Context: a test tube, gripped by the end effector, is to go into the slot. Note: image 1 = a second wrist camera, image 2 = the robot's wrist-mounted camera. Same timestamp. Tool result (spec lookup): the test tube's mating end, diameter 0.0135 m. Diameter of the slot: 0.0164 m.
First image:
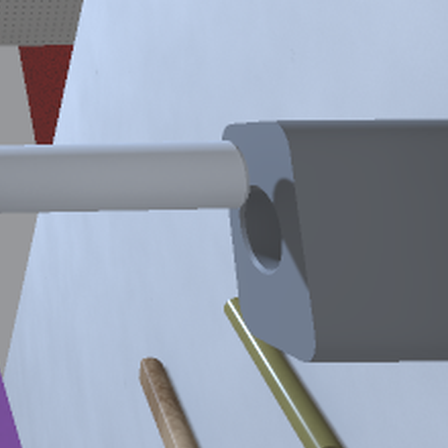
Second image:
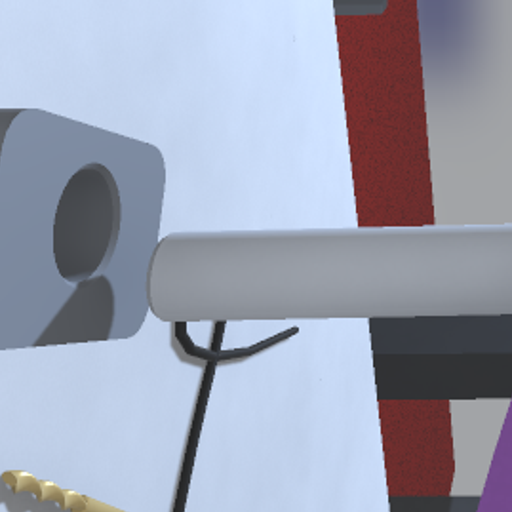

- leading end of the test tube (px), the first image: [235, 174]
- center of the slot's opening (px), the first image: [259, 228]
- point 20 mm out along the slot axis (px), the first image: [165, 229]
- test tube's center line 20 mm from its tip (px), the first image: [138, 176]
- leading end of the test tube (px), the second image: [165, 276]
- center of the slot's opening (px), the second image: [89, 224]
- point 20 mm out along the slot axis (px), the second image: [224, 223]
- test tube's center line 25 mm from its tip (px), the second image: [324, 272]
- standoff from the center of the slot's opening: 6.9 mm
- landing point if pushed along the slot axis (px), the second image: [121, 276]
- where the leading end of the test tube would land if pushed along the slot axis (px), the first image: [269, 173]
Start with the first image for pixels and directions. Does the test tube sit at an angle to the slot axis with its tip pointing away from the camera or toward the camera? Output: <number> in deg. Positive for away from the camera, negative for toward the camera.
-1
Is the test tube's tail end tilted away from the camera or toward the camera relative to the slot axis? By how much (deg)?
1° away
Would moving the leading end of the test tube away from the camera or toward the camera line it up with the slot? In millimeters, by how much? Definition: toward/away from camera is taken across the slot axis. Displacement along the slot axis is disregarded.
8.0 mm away
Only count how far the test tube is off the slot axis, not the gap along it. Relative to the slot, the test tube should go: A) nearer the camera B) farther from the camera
B
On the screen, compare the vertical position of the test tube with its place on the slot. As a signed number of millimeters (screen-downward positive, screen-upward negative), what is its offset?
-11.0 mm
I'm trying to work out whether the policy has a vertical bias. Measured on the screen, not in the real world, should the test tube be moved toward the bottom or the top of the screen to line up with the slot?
Bottom
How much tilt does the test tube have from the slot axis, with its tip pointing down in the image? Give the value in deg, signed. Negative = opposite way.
-1
